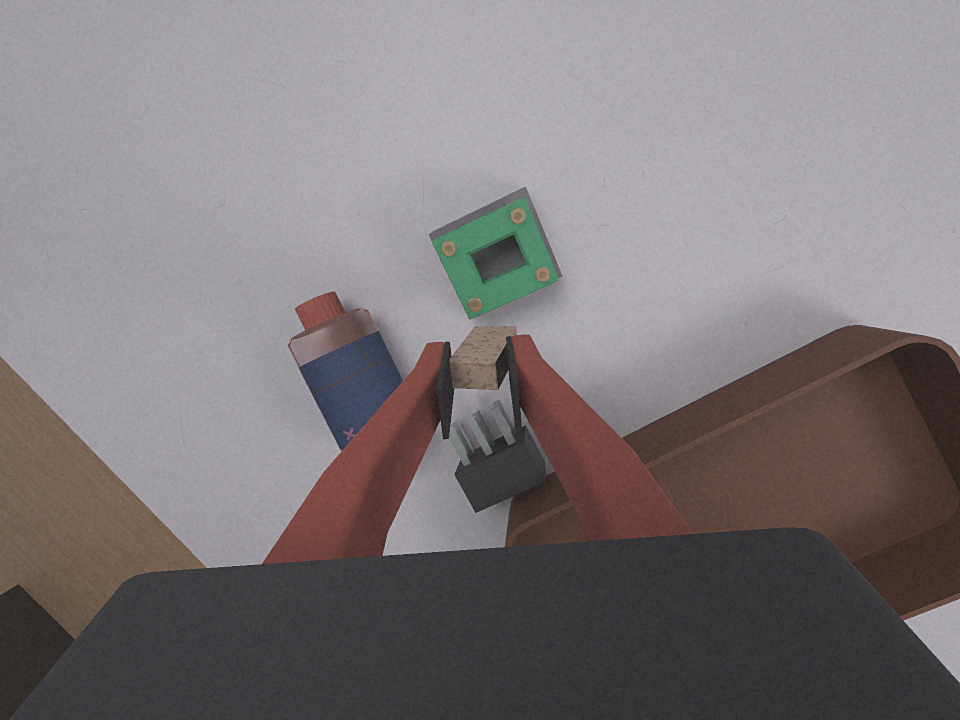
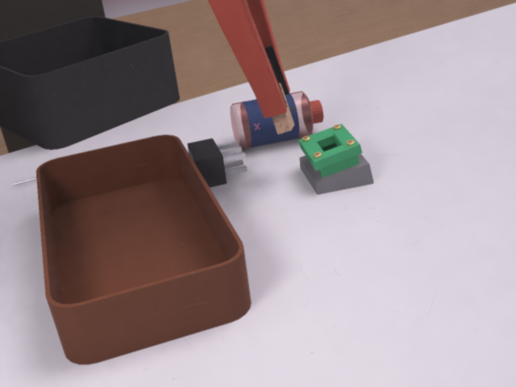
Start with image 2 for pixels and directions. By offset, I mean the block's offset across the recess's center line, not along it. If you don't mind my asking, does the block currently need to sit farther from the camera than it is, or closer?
closer

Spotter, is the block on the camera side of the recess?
No

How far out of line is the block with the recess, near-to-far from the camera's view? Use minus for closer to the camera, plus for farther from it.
+8.1 mm

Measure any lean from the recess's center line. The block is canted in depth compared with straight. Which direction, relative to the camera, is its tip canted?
Toward the camera

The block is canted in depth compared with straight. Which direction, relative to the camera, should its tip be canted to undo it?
Away from the camera

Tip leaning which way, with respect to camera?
Toward the camera.

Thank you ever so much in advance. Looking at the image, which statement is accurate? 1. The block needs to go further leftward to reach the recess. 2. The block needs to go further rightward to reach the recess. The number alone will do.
2

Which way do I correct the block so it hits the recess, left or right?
right

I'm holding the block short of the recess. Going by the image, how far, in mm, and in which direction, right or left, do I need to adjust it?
28.0 mm, right
